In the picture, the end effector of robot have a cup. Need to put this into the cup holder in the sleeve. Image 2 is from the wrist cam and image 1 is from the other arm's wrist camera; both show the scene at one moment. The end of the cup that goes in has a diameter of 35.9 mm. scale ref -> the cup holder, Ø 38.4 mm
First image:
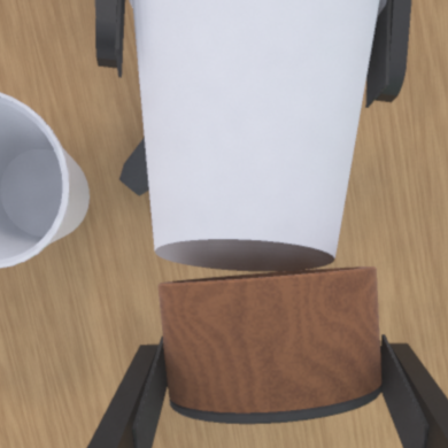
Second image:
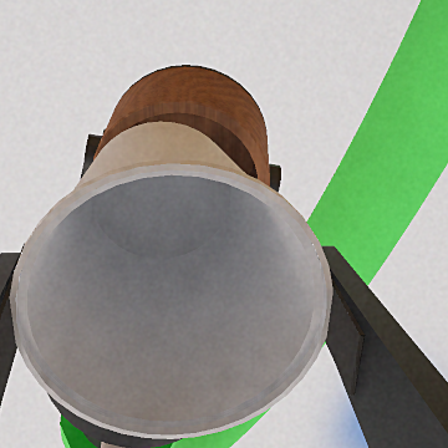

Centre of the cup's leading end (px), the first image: (245, 257)
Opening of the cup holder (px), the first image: (266, 274)
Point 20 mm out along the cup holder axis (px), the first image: (259, 173)
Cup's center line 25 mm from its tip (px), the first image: (250, 135)
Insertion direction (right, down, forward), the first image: [0.08, 0.99, 0.14]
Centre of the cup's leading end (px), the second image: (160, 194)
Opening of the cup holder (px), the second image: (179, 186)
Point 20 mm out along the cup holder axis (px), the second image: (171, 230)
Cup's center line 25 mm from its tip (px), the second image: (164, 239)
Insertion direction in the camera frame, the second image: [0.12, -0.58, 0.80]
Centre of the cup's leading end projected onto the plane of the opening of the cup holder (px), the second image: (162, 187)
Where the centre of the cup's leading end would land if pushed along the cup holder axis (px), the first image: (246, 276)
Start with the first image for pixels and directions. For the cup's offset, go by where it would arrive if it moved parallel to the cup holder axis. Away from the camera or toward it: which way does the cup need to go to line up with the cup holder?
away
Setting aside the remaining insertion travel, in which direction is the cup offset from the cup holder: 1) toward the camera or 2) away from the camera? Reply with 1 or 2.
1
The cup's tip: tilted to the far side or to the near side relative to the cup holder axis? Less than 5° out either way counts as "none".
Near side
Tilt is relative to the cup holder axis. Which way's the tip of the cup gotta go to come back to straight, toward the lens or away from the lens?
Away
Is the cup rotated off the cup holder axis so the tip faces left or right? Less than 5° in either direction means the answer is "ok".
Left
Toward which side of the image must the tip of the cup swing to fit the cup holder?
Right
